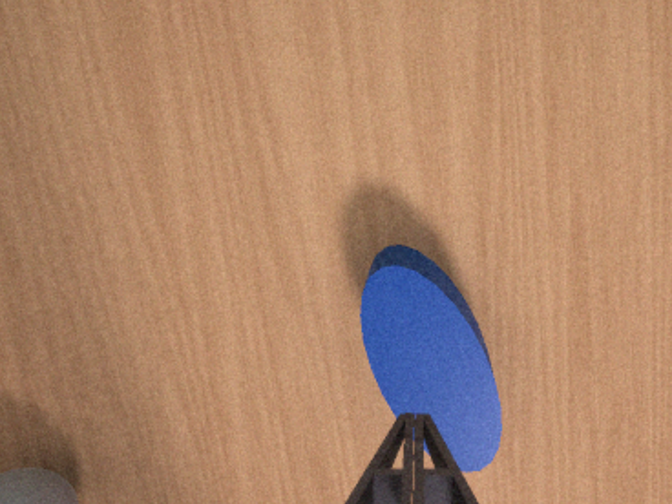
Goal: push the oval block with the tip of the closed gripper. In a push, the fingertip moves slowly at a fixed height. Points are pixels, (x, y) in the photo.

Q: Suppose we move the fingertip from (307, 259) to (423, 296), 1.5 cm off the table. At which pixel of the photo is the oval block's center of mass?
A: (432, 357)

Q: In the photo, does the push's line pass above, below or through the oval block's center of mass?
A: Above it

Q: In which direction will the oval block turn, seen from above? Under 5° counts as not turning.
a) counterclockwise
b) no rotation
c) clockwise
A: c
